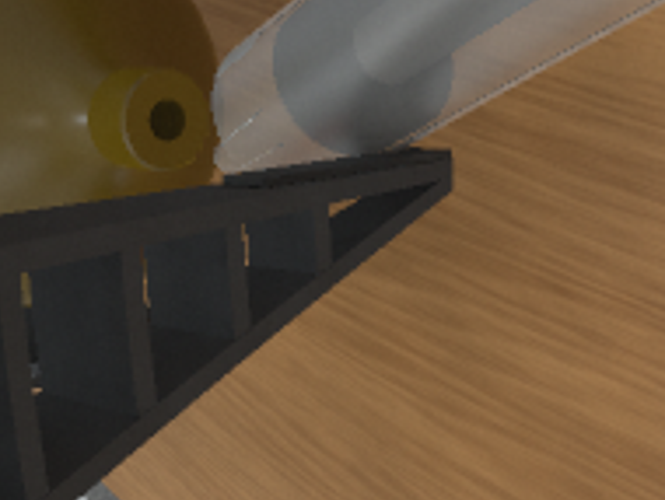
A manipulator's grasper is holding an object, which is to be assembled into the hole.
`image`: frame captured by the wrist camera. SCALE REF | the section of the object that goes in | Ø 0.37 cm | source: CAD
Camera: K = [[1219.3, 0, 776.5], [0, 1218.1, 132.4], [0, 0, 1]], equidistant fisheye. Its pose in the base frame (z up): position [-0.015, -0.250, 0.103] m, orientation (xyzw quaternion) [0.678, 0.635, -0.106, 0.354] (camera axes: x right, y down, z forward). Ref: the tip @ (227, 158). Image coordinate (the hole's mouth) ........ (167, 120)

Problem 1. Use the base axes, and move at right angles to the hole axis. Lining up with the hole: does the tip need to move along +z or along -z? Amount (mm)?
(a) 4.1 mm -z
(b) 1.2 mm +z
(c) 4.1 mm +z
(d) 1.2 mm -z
a
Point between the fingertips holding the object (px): (427, 43)
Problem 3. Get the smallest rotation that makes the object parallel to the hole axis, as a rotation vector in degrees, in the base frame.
[7, -1, -20]
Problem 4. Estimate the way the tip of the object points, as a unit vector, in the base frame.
[0.34, -0.92, 0.18]
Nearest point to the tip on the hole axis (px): (256, 125)
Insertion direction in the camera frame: [-0.82, -0.04, 0.57]
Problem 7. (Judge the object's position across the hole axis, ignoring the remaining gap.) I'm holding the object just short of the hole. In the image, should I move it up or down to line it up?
up
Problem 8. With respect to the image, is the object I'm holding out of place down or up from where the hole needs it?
down
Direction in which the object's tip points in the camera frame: [-0.77, 0.33, 0.54]
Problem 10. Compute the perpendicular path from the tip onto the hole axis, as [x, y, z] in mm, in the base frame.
[-1.7, -0.3, -4.1]
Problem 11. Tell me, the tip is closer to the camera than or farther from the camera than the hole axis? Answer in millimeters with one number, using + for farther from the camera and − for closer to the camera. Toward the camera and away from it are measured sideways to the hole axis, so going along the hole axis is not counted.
-3.0
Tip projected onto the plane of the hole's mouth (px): (140, 149)
